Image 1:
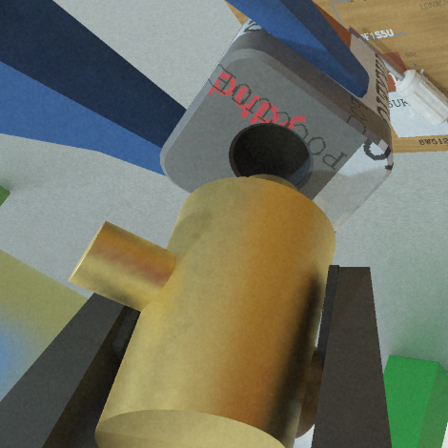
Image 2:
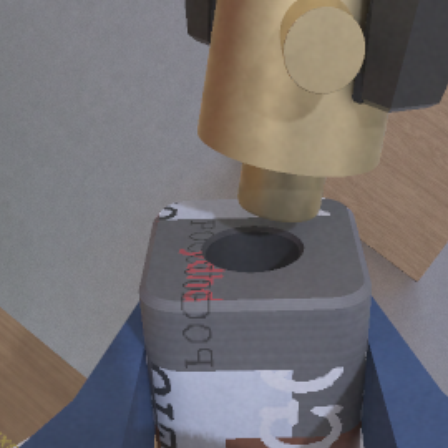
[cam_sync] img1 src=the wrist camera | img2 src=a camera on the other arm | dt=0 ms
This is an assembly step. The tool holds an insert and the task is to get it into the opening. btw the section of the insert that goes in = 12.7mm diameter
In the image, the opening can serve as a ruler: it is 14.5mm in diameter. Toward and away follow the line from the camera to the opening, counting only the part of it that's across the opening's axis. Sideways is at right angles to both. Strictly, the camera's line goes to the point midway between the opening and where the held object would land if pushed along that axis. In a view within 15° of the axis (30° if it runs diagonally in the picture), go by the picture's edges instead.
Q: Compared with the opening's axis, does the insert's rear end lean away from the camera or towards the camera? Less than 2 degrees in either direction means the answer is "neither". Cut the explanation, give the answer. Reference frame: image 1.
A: Away
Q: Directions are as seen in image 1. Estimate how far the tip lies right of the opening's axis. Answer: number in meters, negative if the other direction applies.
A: 0.0016
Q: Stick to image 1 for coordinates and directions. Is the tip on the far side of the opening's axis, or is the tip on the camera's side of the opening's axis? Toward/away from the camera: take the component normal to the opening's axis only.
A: Far side
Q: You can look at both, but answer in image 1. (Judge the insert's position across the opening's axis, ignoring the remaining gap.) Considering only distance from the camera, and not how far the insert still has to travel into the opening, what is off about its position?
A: It is too far from the camera
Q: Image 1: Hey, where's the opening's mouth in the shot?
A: (271, 161)
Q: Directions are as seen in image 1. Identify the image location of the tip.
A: (270, 198)
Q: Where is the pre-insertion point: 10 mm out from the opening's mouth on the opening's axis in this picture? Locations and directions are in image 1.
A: (263, 188)
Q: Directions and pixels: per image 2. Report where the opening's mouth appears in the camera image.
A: (252, 248)
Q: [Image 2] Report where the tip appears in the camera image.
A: (277, 206)
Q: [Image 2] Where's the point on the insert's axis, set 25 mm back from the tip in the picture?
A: (307, 32)
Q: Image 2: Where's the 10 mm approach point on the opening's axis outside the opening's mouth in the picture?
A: (251, 186)
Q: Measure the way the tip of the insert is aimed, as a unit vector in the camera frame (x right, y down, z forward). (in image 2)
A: [-0.14, 0.82, 0.55]
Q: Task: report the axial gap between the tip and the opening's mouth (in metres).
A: 0.0053 m
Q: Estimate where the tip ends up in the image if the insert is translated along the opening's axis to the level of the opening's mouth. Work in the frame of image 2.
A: (277, 238)
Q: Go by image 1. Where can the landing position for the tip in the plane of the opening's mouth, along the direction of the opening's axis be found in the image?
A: (274, 184)
